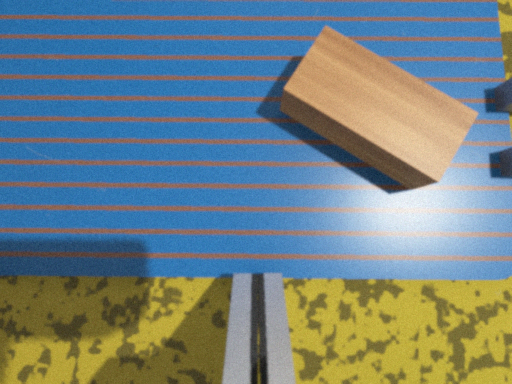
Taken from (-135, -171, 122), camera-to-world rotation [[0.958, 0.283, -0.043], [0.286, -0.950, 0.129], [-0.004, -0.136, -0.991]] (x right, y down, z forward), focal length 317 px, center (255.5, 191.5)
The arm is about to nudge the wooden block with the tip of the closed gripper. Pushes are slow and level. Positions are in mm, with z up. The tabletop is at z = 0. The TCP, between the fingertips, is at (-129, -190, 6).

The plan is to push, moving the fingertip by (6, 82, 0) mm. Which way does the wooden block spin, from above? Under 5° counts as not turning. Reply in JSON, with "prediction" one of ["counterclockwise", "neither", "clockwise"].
{"prediction": "clockwise"}
